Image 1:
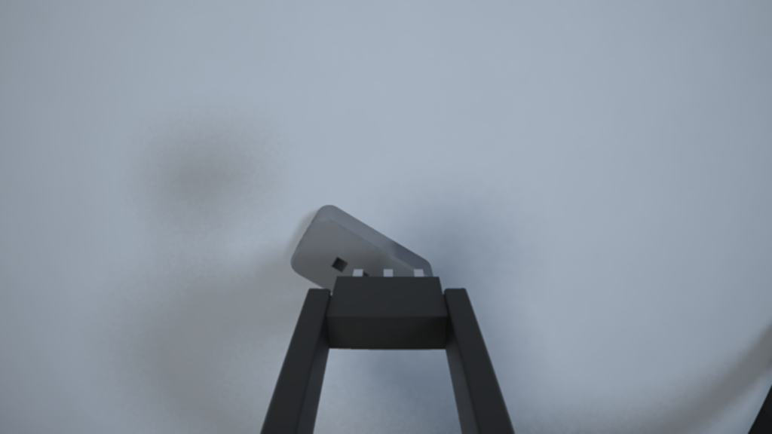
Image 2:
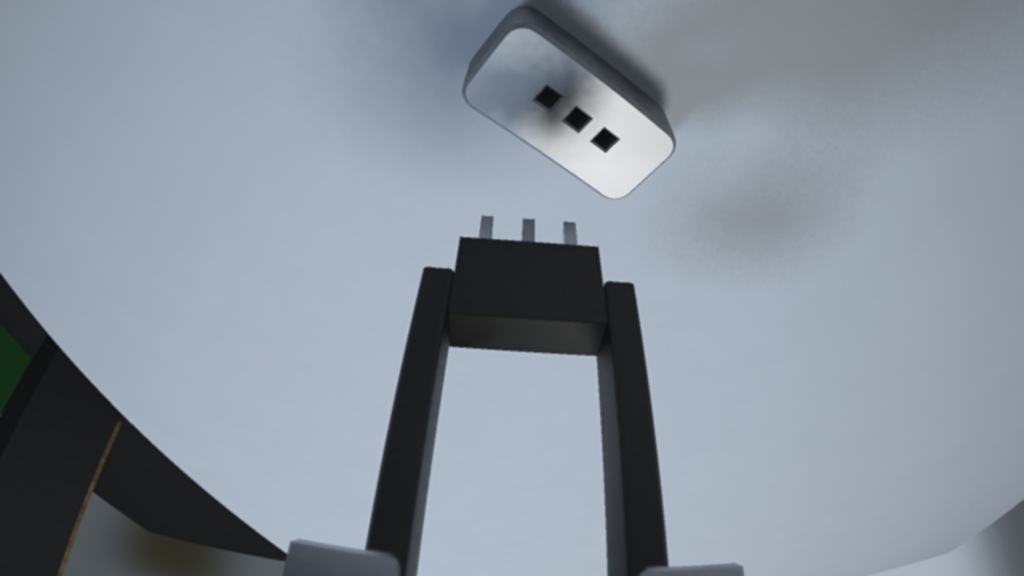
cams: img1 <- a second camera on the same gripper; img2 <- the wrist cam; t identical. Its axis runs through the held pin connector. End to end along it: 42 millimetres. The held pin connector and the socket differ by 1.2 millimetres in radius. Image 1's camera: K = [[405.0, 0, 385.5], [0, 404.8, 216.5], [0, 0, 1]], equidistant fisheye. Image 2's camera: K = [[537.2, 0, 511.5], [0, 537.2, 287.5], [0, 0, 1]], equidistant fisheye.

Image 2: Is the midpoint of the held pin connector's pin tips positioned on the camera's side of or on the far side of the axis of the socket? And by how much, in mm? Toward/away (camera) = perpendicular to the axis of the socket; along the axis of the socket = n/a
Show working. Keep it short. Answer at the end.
Image 2: tip at [528, 223], socket at [577, 119]
Image 1: tip at [388, 273], socket at [360, 277]
Let g be the gap along the axis, d the offset away from image 2's camera, and s the offset to the right in image 2
s ≈ -16.2 mm
In image 2 it looks 28.4 mm out along the axis: 0.46 g + 0.89 d + 0.09 s = 28.4
In image 1 it looks -3.0 mm out along the axis: 0.47 g - 0.85 d + 0.24 s = -3.0
Solving: g = 32.3 mm, d = 16.8 mm
Answer: 16.8 mm to the far side
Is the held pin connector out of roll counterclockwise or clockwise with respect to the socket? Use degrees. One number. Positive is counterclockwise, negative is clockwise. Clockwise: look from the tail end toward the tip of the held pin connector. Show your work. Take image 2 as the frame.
Across its tip, its midline runs from [481, 220] to [574, 227]
Matched to the socket, that would run from [489, 200] to [564, 245]
So it's rolled about 33° counterclockwise
Answer: +33
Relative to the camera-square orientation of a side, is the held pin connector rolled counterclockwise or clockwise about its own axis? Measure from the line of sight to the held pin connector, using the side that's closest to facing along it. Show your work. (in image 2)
Across its tip, its midline runs from [481, 220] to [574, 227]
Square to the camera, that would run from [481, 222] to [575, 224]
So it's rolled about 4° clockwise
Answer: clockwise
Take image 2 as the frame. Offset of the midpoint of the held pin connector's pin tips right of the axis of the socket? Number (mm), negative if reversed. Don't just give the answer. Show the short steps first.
Tip at [528, 223], socket at [577, 119]
Gap along the axis ≈ 32.6 mm
Pushed straight in, it lands at [530, 164]
Its miss has a component of 48.8 px left
Scale that way ≈ 3.02 px/mm
Offset = 48.8 / 3.02 = 16.2 mm
Answer: -16.2
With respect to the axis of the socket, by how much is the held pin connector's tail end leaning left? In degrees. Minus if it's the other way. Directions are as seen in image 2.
-1
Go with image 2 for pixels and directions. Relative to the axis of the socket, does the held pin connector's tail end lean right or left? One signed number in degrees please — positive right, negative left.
+1
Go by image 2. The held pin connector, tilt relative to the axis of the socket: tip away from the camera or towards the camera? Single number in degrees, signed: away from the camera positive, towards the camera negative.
-1
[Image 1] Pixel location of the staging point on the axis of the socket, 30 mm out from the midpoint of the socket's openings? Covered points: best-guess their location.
[356, 309]
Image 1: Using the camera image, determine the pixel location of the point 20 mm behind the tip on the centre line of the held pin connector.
[387, 298]
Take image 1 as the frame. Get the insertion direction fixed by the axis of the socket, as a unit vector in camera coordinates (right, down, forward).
[0.00, -0.33, 0.94]
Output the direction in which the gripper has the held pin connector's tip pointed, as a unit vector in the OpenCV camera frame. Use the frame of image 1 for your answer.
[0.02, -0.32, 0.95]
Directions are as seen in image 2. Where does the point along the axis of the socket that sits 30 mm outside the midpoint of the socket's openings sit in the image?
[583, 168]
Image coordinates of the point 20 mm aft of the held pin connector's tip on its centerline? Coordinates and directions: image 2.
[527, 270]
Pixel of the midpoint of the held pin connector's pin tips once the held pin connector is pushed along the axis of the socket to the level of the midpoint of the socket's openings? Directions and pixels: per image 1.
[388, 242]
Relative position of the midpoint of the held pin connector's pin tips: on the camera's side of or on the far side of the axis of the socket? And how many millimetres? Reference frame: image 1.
20.0 mm to the camera's side
